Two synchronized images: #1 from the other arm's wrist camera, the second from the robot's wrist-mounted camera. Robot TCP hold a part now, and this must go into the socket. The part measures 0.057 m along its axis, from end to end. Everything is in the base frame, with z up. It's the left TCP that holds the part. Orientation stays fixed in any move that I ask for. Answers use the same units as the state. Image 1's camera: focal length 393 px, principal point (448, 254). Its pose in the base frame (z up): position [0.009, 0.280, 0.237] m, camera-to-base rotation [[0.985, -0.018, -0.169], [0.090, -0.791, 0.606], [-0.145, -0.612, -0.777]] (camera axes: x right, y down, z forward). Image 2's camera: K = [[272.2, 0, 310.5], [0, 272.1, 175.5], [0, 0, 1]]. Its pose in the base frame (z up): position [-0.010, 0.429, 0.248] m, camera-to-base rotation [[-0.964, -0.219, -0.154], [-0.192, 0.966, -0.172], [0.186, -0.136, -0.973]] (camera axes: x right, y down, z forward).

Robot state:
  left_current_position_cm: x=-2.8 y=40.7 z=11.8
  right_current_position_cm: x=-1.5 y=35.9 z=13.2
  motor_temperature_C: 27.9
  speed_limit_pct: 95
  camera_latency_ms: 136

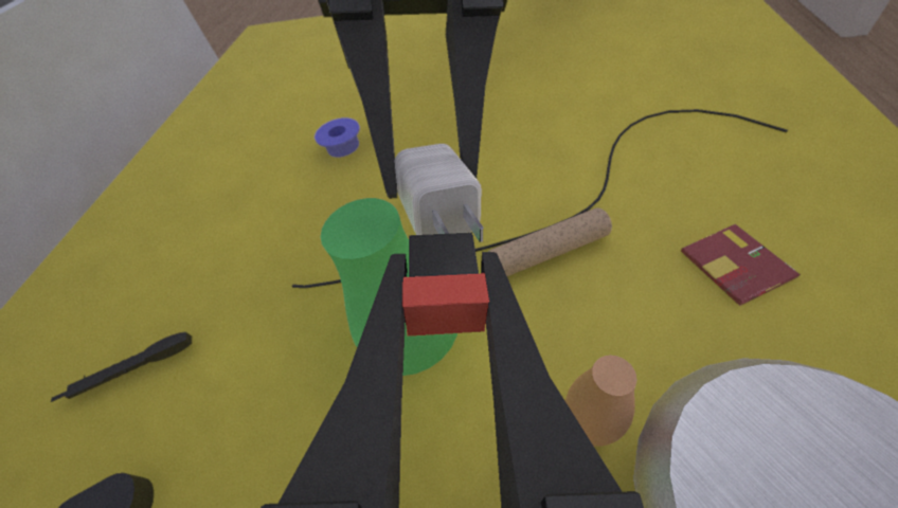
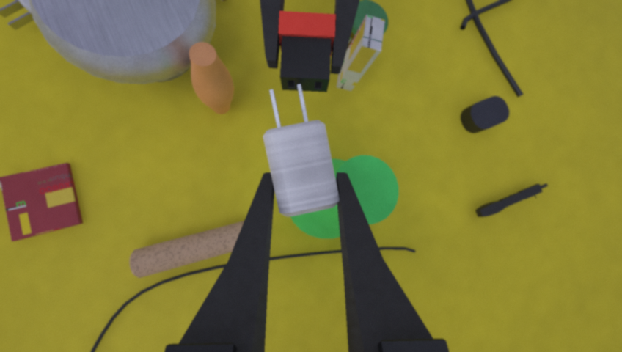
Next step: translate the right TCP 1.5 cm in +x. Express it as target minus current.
x=1.5 y=0.0 z=0.0
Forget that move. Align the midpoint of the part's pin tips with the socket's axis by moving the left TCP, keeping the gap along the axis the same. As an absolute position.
x=-3.7 y=40.6 z=11.8
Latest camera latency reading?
136 ms
